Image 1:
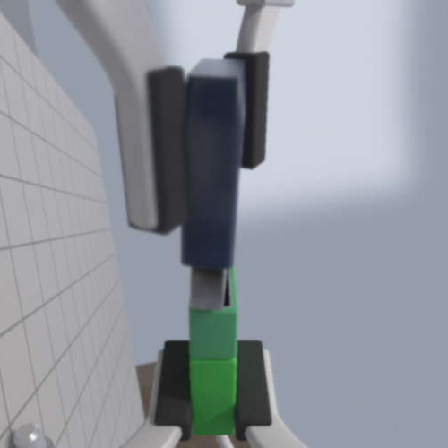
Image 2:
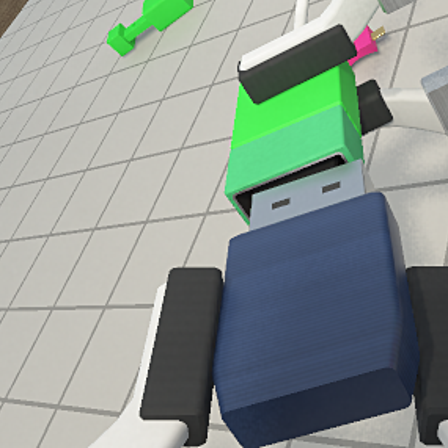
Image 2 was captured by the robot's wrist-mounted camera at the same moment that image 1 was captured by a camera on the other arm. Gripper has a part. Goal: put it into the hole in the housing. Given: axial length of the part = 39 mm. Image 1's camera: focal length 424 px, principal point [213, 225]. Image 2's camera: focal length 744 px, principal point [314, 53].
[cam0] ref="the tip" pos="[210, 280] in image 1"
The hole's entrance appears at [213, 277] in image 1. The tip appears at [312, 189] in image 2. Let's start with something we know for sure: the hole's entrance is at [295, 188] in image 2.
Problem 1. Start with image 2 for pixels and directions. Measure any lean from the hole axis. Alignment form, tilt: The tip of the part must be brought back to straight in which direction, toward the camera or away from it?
The tip must be brought back 2.2° toward the camera.
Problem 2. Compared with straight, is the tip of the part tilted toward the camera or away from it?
The tip is tilted 2.2° away from the camera.
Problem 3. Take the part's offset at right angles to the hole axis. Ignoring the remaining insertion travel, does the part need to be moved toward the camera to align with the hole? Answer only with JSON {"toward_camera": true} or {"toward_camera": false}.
{"toward_camera": false}
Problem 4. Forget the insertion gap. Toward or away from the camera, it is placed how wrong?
Too much toward the camera
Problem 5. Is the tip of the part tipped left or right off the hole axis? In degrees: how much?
0.0 degrees
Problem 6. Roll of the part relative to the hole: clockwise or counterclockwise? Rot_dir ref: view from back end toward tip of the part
Clockwise
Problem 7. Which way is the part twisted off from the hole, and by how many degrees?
Clockwise, 4.8°
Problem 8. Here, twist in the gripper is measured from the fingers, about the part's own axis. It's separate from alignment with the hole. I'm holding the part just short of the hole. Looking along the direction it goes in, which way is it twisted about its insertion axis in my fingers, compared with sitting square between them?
Counterclockwise
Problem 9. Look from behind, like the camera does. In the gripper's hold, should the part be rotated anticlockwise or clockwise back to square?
It should be rotated clockwise by 21.9 degrees.
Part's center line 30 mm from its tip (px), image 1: [216, 127]
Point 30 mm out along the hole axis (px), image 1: [213, 130]
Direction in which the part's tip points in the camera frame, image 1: [-0.03, 0.89, 0.46]
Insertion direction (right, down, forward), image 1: [0.00, 0.90, 0.44]
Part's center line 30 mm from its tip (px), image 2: [315, 342]
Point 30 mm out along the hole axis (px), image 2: [292, 345]
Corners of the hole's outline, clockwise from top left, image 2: [233, 196], [339, 153], [357, 181], [252, 222]
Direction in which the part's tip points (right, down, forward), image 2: [-0.01, -0.47, 0.88]
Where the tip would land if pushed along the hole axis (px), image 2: [312, 184]
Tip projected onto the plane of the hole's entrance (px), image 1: [210, 286]
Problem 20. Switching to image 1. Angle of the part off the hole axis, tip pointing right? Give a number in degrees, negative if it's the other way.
-2.0
